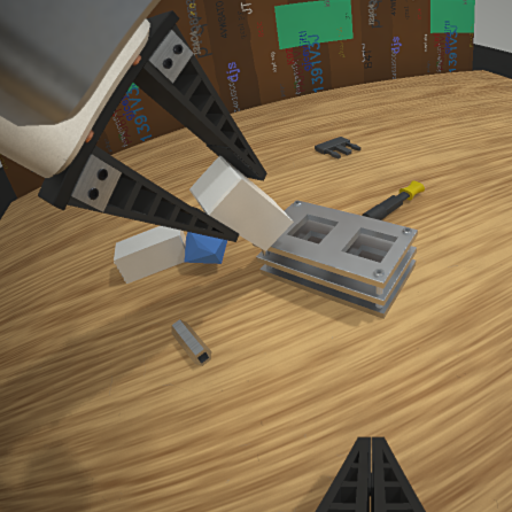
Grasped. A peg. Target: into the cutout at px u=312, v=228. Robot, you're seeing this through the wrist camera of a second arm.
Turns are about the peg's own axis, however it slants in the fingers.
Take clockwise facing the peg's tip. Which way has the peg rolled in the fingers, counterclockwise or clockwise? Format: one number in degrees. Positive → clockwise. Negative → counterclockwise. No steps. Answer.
-25.3
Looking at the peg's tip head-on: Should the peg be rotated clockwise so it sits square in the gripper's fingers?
yes
